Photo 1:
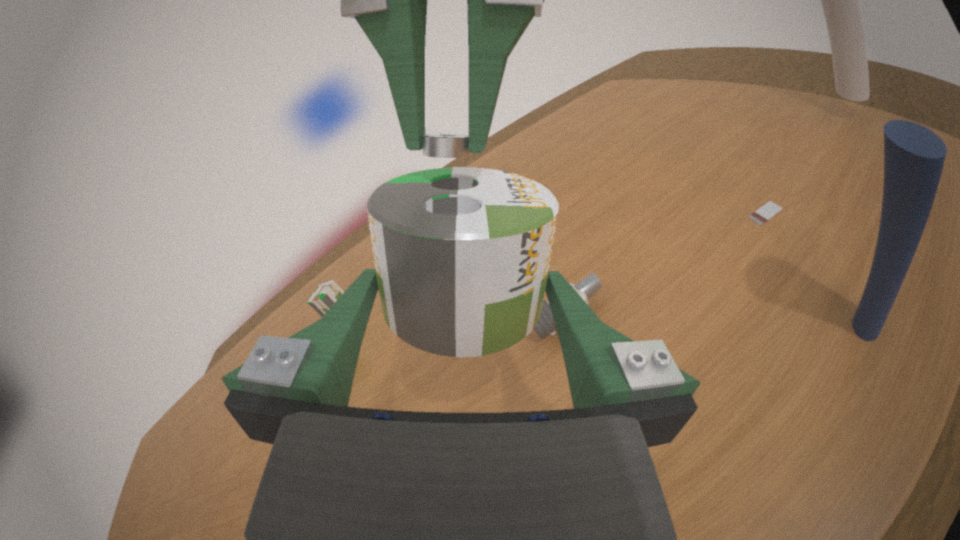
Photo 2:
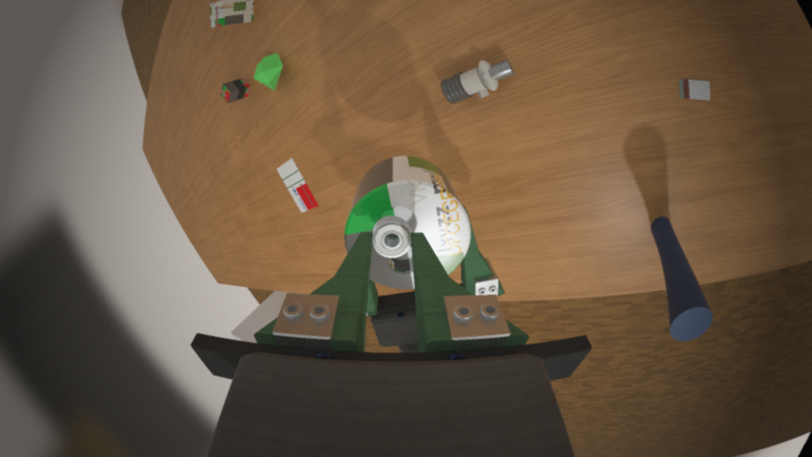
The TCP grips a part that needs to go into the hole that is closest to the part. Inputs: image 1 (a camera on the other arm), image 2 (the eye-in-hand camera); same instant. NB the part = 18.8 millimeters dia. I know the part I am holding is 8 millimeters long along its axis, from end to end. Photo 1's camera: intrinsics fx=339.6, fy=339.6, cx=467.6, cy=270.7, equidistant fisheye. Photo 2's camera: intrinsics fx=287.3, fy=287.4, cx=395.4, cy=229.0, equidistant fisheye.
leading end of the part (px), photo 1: [446, 154]
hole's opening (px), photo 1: [454, 181]
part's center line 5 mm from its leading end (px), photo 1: [447, 142]
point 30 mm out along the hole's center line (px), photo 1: [455, 106]
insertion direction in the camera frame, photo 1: [-0.02, 0.84, 0.55]
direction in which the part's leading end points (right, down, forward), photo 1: [-0.05, 0.89, 0.46]
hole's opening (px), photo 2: [398, 223]
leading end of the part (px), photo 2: [391, 233]
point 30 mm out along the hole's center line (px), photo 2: [399, 256]
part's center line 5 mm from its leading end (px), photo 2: [391, 238]
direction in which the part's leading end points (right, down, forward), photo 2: [-0.02, -0.39, 0.92]
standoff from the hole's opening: 10.8 mm
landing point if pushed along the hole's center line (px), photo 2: [391, 223]
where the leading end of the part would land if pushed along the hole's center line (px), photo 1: [446, 180]
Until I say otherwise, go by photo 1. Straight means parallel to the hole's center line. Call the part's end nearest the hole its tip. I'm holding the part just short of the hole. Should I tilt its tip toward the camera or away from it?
Away from the camera.
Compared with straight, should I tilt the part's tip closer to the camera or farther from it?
Farther from the camera.
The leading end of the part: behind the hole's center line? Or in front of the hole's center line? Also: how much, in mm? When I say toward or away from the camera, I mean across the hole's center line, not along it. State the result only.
0.8 mm behind
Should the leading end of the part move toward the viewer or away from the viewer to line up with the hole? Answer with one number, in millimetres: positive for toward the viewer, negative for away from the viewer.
0.8
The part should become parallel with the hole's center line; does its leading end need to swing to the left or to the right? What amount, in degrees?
1.9° right
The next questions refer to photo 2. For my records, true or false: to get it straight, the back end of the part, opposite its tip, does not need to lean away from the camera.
False
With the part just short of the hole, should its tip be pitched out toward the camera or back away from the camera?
Out toward the camera
